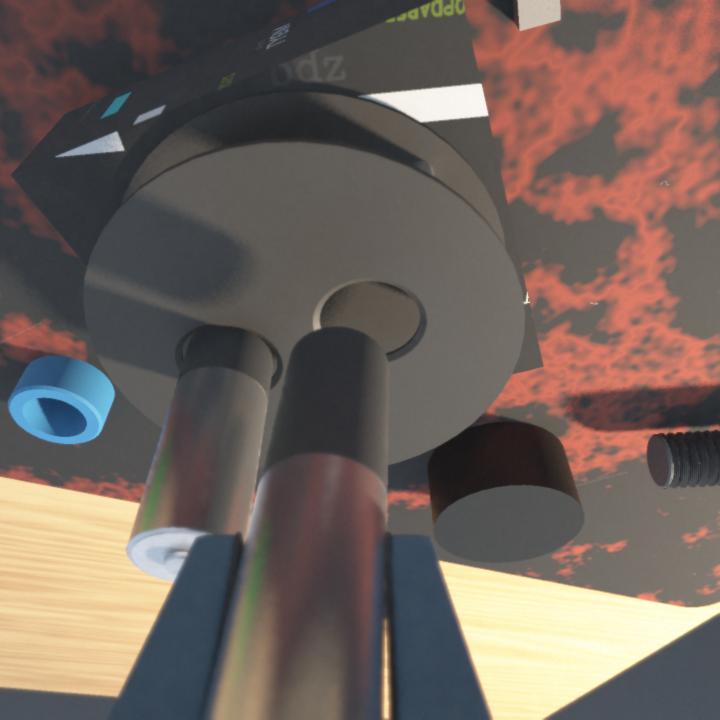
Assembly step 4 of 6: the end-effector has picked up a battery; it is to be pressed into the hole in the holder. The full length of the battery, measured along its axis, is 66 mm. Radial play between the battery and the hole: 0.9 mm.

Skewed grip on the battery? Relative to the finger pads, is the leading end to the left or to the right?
Right

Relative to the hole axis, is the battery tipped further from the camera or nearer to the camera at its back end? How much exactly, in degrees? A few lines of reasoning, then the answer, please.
Leading end at (338, 366)
50 mm back along its center line: (306, 628)
If it were straight, that would be at (328, 653)
The difference has a component of 21.2 px nearer to the camera
At about 3.24 px/mm, that's 21.2 / 3.24 = 6.5 mm
Its back end leans asin(6.5 / 50) = 7° that way, so its leading end points further from the camera
So: Nearer, 7 degrees

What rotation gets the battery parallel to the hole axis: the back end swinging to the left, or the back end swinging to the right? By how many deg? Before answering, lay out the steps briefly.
Leading end at (338, 366)
50 mm back along its center line: (306, 628)
If it were straight, that would be at (328, 653)
The difference has a component of 20.4 px to the left
At about 8.37 px/mm, that's 20.4 / 8.37 = 2.4 mm
Its back end leans asin(2.4 / 50) = 3° that way, so its leading end points to the right
So: Right, 3 degrees

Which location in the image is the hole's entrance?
(369, 324)

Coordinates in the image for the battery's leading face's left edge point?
(289, 364)

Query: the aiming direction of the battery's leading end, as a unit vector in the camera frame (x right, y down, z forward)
[0.05, -0.60, 0.80]

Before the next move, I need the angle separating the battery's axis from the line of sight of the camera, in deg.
38 degrees

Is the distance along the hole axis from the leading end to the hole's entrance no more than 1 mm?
No

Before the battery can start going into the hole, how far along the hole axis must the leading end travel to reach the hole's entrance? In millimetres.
12.4 mm

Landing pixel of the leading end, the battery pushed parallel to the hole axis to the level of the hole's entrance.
(340, 322)
